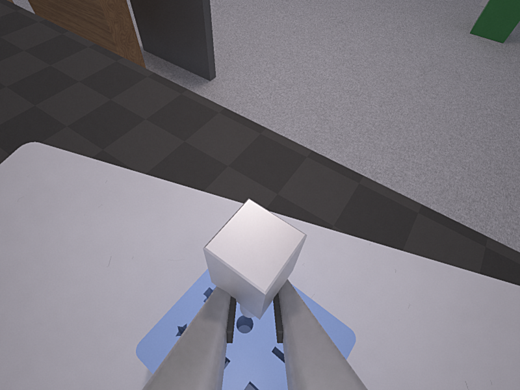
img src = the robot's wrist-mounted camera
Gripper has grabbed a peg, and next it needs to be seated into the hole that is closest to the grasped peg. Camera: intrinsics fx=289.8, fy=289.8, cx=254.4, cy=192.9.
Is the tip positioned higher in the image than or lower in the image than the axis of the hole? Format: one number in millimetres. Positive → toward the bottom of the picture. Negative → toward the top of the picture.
0.4

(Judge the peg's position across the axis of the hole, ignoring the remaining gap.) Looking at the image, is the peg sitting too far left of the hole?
No

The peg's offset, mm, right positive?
2.0 mm

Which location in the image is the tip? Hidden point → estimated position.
(250,307)

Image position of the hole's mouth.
(244,324)

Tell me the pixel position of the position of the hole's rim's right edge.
(253,324)

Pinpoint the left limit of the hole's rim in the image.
(236,324)

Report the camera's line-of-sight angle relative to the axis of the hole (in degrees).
11 degrees

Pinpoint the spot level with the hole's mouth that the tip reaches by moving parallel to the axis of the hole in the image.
(248,324)

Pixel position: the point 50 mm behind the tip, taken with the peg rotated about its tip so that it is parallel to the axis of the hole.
(253,266)
